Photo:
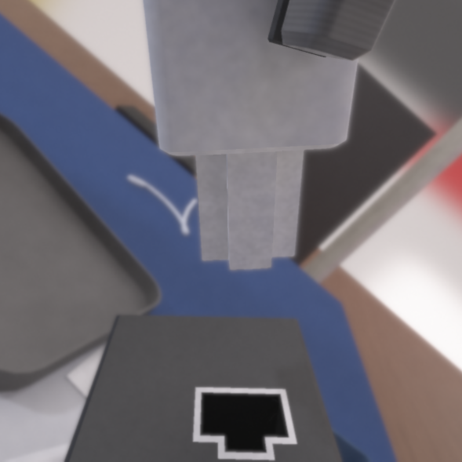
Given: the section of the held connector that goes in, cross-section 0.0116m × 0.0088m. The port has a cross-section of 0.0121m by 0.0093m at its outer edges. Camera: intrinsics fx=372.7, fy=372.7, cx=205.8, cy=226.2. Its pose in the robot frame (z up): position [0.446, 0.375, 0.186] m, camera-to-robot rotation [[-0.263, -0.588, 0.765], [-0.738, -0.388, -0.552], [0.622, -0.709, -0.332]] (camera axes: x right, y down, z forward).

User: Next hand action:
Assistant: Swing the held connector's back end 3° to the right and 5° away from the viewer, pivoting on its tip. Shift the held connector 1.4 mm to the right and 6.5 mm toward the viewer. Then push it straight in.
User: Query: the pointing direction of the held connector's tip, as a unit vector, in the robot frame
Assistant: [-0.14, -0.64, -0.75]
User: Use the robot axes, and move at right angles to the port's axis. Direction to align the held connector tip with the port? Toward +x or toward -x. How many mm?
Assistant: -x, 6.4 mm
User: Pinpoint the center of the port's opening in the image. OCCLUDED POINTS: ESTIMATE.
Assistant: (242, 413)
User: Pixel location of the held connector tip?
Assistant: (245, 245)
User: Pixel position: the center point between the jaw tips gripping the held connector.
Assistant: (248, 40)
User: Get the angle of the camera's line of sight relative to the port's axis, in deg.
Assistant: 38°
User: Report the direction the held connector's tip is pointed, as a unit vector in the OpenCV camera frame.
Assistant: [0.05, 0.87, 0.50]
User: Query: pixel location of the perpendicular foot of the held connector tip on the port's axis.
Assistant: (254, 273)
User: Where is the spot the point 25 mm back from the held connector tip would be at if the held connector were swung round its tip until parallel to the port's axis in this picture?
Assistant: (260, 33)
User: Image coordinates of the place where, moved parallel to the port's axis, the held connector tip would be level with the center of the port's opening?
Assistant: (236, 377)
